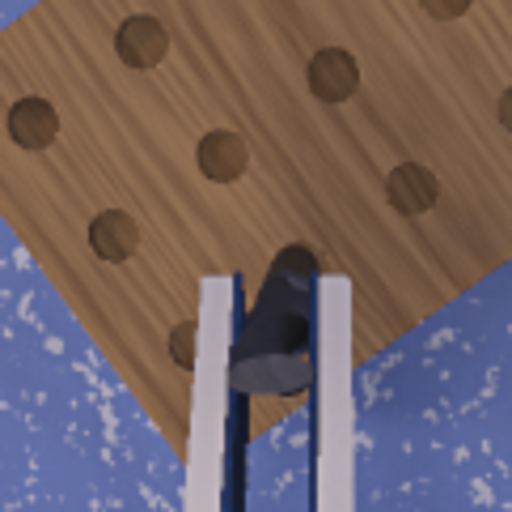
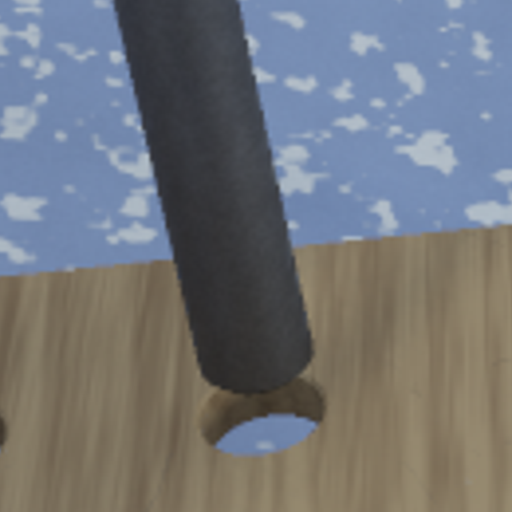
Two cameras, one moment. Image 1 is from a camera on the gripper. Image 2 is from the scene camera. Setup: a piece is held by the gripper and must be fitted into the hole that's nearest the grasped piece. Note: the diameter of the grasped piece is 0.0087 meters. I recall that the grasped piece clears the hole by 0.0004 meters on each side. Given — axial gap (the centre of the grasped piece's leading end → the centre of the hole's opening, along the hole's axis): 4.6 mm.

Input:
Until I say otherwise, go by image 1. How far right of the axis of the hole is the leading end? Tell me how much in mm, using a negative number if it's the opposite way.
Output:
-0.9

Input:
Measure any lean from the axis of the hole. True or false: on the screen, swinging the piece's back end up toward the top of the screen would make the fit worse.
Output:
False

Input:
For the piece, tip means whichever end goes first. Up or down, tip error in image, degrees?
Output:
Up 2°

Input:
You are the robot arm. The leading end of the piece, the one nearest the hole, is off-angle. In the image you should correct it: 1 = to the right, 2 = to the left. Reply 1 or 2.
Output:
1

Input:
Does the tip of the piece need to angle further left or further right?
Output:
Further right
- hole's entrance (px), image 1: (301, 268)
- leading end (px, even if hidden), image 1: (295, 269)
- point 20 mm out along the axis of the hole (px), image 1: (294, 276)
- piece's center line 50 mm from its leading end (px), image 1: (285, 309)
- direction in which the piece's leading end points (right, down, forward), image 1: [-0.02, -0.16, 0.99]
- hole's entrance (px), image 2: (260, 410)
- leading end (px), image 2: (258, 366)
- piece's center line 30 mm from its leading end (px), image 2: (179, 18)
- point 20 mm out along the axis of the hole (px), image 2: (211, 194)
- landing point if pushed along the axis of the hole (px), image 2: (269, 414)
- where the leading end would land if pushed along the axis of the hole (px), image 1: (296, 267)
